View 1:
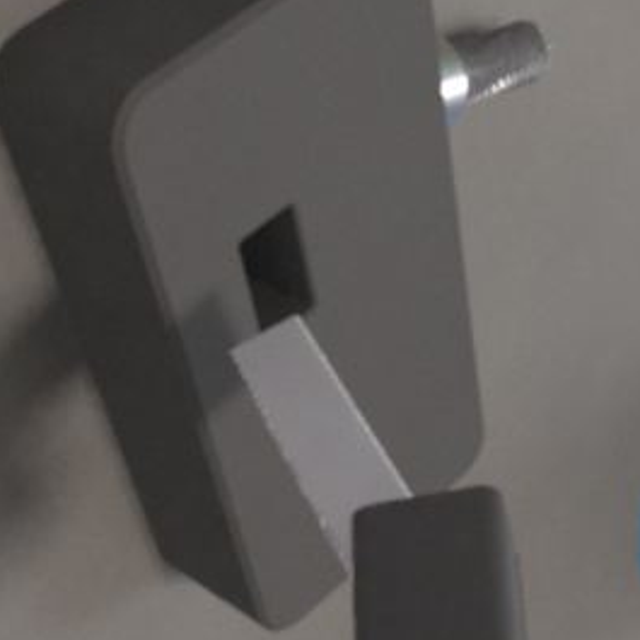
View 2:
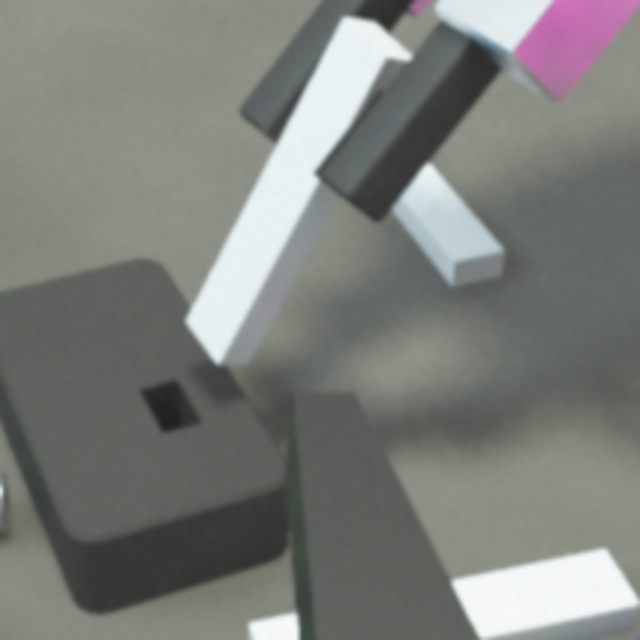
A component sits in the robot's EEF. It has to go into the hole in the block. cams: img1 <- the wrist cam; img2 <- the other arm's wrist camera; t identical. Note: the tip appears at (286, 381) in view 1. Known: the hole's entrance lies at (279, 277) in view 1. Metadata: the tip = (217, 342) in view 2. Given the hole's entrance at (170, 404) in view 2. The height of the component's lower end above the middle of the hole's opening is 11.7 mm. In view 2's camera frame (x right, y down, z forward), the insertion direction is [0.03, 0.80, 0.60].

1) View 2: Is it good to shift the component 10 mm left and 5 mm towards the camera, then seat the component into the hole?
No. Tilt the component's back end 25° left and 6° towards the camera, pivoting on its tip. Roll it 8° clockwise, as seen from its back end. Then make that move, and guide it straight in.
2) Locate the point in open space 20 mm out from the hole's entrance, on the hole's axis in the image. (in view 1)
(411, 340)
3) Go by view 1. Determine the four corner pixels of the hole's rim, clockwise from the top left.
(239, 244), (293, 203), (316, 308), (265, 348)
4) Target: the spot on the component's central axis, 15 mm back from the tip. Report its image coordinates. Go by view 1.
(333, 461)
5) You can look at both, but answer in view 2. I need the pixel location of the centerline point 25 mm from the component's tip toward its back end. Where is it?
(271, 241)
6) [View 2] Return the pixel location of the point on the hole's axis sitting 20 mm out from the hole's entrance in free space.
(167, 327)
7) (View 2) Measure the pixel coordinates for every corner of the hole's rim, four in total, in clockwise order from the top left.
(139, 388), (177, 378), (202, 421), (163, 432)
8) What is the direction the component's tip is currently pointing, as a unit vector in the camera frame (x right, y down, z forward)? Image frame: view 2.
[-0.39, 0.79, 0.47]
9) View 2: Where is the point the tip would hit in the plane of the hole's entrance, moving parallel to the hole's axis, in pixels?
(217, 386)
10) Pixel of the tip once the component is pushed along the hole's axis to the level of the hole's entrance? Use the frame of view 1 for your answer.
(213, 342)
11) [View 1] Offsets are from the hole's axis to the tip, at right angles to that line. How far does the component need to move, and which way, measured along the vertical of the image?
9 mm toward the top
